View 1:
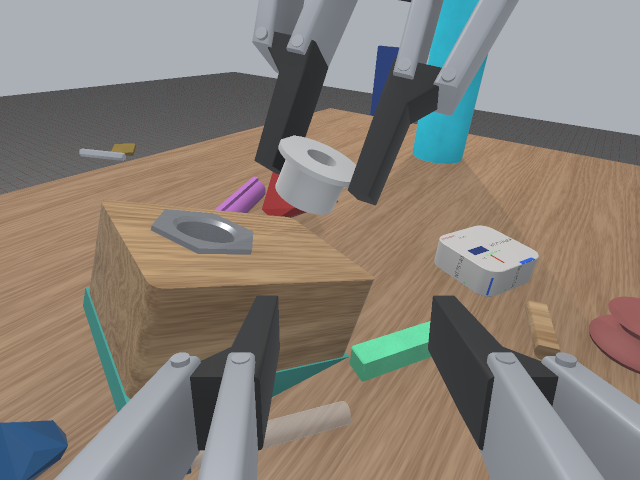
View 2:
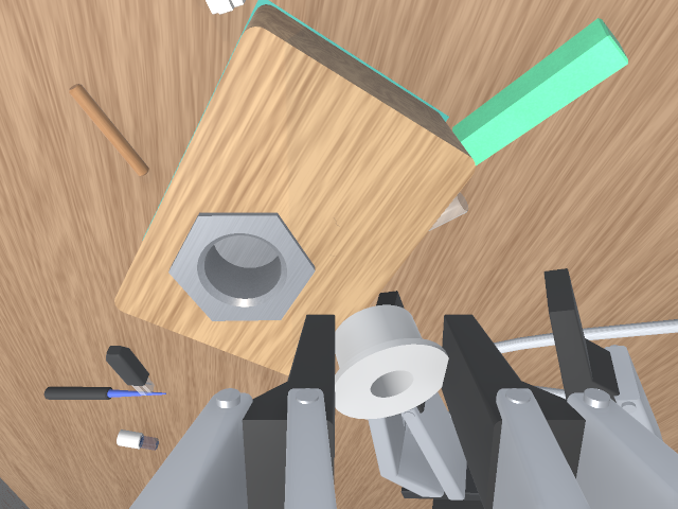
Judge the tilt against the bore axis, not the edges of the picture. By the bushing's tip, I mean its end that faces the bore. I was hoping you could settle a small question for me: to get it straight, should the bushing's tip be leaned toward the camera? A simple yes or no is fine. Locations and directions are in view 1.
Yes
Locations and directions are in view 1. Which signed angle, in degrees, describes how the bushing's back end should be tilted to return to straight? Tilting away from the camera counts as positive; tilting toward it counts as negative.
+14°
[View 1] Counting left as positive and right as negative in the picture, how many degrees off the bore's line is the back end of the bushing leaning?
-5°
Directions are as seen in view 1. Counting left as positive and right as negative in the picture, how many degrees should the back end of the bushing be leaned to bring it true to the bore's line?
5°
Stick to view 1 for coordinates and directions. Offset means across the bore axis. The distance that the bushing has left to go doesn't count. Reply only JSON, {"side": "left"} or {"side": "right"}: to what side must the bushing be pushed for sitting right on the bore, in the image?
{"side": "left"}
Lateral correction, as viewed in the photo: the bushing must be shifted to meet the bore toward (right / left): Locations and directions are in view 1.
Left
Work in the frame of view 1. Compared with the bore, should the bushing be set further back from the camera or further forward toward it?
Further back
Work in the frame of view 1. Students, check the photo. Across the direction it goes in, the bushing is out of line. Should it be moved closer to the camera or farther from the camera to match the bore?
Farther
